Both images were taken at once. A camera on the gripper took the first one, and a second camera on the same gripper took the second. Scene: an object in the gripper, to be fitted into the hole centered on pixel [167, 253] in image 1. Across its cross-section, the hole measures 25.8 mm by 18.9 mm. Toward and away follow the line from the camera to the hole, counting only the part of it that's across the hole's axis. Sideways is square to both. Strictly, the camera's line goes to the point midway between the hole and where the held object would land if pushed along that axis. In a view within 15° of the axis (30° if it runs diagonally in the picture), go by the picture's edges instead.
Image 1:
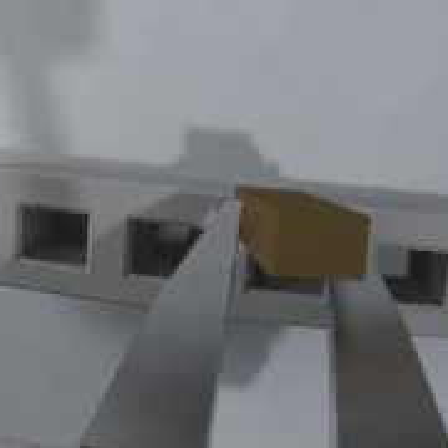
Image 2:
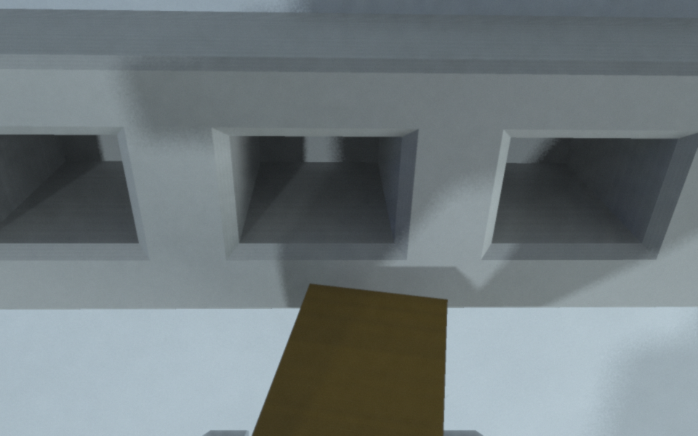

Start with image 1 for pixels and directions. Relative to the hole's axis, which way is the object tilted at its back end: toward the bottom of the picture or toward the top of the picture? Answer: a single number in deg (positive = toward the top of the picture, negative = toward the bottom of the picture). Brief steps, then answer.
Tip at (266, 210)
50 mm back along its center line: (300, 233)
If it were straight, that would be at (257, 236)
The difference has a component of 2.6 px toward the top of the picture
At about 4.02 px/mm, that's 2.6 / 4.02 = 0.6 mm
Its back end leans asin(0.6 / 50) = 1° that way, so its tip points toward the bottom of the picture
So: 1
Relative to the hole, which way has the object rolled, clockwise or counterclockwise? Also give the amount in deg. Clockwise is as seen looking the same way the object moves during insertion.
Counterclockwise, 1 deg
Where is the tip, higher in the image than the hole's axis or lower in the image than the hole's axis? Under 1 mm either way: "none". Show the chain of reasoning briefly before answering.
Tip at (266, 210), hole at (167, 253)
Gap along the axis ≈ 7.0 mm
Pushed straight in, it lands at (267, 208)
Its miss has a component of 46.3 px toward the top of the picture
Scale that way ≈ 2.93 px/mm
Offset = 46.3 / 2.93 = 15.8 mm
So: Higher
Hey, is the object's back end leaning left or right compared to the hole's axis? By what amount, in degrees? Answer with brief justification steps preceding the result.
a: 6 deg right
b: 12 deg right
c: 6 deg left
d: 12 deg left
Tip at (266, 210)
50 mm back along its center line: (300, 233)
If it were straight, that would be at (257, 236)
The difference has a component of 43.0 px right
At about 4.08 px/mm, that's 43.0 / 4.08 = 10.5 mm
Its back end leans asin(10.5 / 50) = 12° that way, so its tip points left
So: b
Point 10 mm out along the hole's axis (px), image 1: (161, 258)
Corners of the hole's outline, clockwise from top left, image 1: (132, 221), (206, 230), (201, 284), (128, 274)
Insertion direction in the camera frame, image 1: [0.04, -0.06, 1.00]
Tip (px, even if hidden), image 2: (376, 324)
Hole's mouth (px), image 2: (585, 199)
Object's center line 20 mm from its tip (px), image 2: (356, 428)
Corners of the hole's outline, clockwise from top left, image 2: (514, 142), (686, 143), (648, 249), (494, 250)
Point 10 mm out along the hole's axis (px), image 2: (615, 232)
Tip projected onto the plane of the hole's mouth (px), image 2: (373, 297)
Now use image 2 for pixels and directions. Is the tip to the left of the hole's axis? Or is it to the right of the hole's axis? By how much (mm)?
Left, 37.7 mm
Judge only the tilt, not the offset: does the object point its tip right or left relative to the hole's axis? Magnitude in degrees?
Right, 12 deg
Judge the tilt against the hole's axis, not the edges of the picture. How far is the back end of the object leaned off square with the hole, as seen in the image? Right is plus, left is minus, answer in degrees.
-12°
